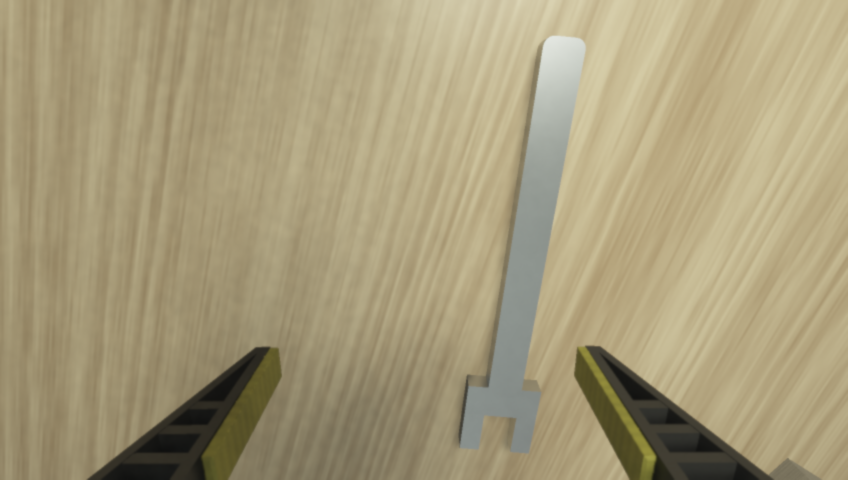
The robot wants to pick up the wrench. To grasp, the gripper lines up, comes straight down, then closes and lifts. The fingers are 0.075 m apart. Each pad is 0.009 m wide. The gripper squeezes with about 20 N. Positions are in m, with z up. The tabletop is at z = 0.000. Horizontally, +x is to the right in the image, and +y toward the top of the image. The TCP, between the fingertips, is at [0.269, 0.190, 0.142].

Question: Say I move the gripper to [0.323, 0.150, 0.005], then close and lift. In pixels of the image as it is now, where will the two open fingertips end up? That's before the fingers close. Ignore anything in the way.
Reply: [455, 288] and [585, 287]

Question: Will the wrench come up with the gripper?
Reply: Yes.

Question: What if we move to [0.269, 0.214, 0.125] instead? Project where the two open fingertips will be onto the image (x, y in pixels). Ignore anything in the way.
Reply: [291, 252] and [564, 251]

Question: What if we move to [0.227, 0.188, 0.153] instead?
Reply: [89, 397] and [409, 396]

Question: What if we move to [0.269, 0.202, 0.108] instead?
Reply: [310, 270] and [544, 269]
